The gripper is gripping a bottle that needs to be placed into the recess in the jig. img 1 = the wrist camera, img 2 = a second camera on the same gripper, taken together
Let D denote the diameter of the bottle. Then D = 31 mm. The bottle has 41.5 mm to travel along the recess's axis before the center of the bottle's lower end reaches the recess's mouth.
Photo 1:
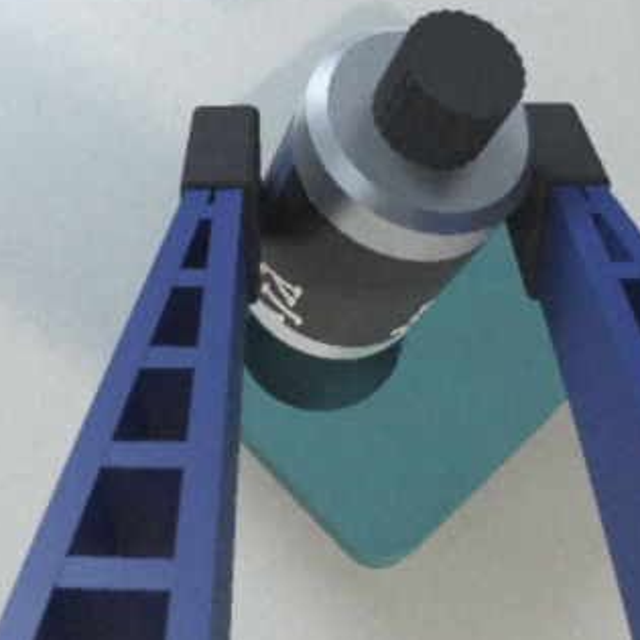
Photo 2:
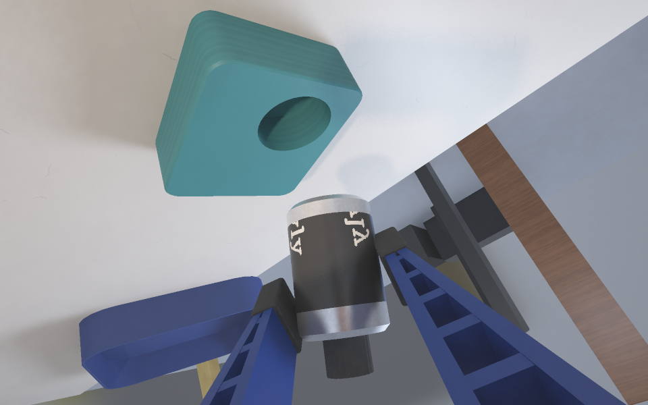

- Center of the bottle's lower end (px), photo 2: [327, 206]
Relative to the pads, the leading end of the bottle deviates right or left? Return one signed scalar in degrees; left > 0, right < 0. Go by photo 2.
-15
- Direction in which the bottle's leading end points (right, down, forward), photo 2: [-0.13, -0.95, 0.29]
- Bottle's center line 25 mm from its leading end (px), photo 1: [377, 196]
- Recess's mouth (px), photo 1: [320, 329]
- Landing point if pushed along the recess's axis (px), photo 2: [292, 123]
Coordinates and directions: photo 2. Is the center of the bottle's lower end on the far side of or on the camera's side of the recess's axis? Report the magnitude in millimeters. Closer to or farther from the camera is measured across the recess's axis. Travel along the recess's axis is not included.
2.0 mm to the camera's side
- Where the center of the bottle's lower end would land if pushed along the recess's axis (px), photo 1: [323, 339]
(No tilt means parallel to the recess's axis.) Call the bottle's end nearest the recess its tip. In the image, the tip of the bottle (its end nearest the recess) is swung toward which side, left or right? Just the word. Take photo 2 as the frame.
right
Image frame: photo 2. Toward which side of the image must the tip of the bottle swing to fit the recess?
Left
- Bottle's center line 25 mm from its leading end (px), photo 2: [336, 273]
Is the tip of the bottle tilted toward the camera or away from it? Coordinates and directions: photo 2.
toward
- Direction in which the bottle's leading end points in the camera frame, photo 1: [-0.27, 0.51, 0.82]
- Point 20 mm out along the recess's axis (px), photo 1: [322, 299]
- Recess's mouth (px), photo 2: [295, 125]
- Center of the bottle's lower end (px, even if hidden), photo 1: [327, 272]
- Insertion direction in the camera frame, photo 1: [0.00, 0.41, 0.91]
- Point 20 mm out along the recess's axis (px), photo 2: [310, 162]
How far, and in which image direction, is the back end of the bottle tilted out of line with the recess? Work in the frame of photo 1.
15° to the right
